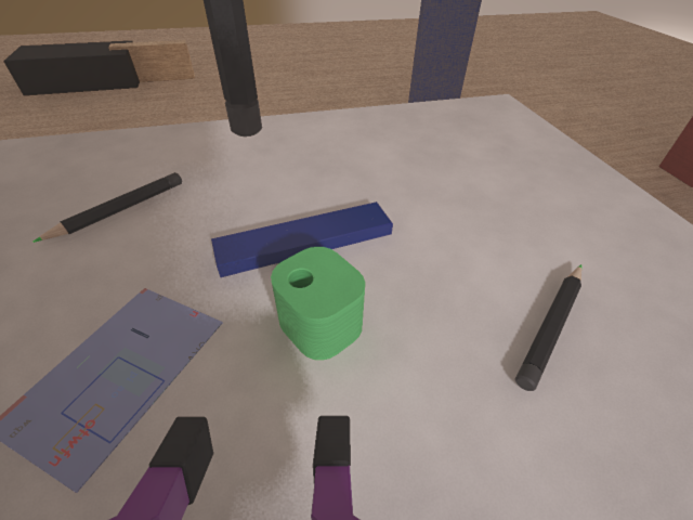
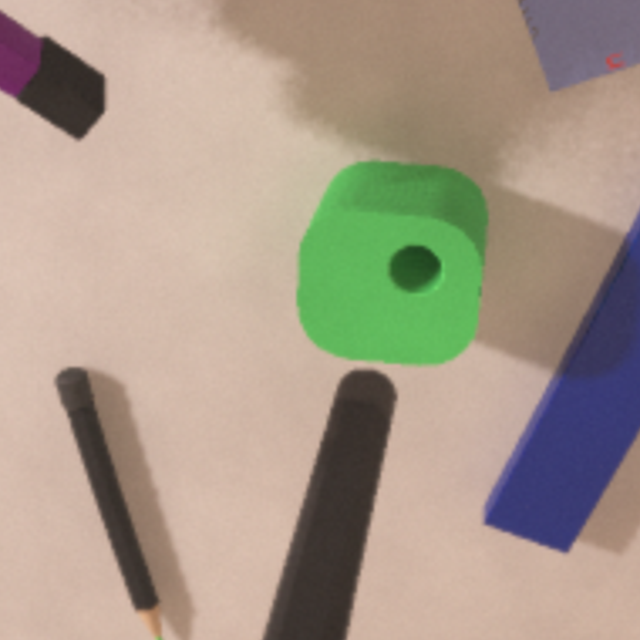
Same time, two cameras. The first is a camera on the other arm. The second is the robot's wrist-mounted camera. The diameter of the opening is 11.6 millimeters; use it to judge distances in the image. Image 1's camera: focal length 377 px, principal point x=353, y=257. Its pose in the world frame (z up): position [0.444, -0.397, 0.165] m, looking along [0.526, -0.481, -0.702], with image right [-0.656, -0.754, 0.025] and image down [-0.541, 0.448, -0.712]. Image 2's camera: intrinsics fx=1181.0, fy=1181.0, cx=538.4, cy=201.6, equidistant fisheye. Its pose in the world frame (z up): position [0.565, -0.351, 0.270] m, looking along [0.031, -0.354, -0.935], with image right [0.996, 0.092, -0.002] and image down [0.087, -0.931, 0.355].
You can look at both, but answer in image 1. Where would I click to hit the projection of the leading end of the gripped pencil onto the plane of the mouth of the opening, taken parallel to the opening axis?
x=276, y=293
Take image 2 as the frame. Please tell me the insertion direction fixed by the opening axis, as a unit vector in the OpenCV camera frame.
[0.00, -0.36, 0.93]
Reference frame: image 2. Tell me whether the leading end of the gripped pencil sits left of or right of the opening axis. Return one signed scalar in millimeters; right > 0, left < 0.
-3
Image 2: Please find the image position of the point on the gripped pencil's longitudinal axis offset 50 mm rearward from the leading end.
x=315, y=596
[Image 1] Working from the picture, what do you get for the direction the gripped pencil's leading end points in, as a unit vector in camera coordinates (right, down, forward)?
[-0.02, 0.71, 0.70]
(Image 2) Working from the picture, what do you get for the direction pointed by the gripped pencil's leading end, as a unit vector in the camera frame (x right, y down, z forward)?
[0.00, -0.36, 0.93]
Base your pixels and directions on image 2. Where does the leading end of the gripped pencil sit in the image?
x=367, y=391
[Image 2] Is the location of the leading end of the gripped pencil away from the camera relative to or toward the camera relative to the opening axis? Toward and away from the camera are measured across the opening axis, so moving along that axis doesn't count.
Toward
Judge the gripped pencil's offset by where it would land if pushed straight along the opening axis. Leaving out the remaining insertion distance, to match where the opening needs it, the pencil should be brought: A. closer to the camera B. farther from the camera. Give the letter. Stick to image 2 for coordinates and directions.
B
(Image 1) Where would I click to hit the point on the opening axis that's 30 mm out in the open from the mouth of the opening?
x=295, y=228
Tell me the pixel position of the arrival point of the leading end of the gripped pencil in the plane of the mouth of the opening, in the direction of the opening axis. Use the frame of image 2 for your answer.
x=415, y=212
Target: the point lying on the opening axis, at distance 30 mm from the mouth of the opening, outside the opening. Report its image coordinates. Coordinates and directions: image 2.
x=401, y=332
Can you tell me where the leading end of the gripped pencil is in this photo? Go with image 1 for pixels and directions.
x=247, y=131
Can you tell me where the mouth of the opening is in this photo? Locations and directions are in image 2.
x=415, y=270
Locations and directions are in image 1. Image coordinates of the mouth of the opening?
x=300, y=277
